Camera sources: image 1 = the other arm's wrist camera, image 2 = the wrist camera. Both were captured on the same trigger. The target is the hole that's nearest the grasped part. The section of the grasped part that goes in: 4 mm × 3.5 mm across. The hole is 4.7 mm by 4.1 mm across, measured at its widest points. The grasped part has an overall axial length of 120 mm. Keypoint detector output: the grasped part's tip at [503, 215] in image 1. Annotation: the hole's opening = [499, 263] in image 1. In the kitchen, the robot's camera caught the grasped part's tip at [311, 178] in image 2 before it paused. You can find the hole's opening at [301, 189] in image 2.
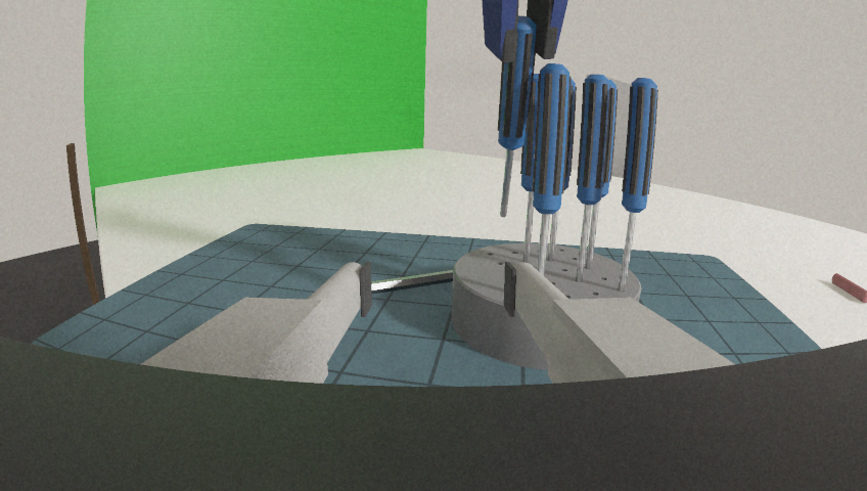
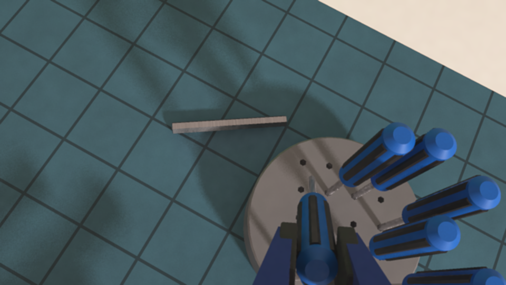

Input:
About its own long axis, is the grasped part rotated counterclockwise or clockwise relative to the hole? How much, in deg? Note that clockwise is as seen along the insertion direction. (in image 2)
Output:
Hard to tell from this view: somewhere between 28 degrees clockwise and 10 degrees counterclockwise. I'd look again from closer, or from another side.
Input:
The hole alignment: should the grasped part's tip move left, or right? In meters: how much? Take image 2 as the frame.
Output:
0.0000 m
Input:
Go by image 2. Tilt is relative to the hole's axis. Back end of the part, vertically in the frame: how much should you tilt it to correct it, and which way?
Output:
27°, up
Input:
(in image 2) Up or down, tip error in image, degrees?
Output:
Up 27°
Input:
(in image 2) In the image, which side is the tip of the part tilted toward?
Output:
Right
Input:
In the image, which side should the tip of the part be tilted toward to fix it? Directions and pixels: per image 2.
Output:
Left
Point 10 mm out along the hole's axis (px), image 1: [501, 248]
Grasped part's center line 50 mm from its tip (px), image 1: [510, 146]
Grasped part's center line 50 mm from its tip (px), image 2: [313, 204]
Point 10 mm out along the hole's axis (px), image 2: [304, 186]
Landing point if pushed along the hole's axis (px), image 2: [300, 189]
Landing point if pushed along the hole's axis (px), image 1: [499, 263]
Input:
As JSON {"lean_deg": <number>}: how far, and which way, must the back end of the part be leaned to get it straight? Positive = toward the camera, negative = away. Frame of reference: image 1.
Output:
{"lean_deg": -30}
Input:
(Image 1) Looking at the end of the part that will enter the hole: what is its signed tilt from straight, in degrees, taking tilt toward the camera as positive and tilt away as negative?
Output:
-30°
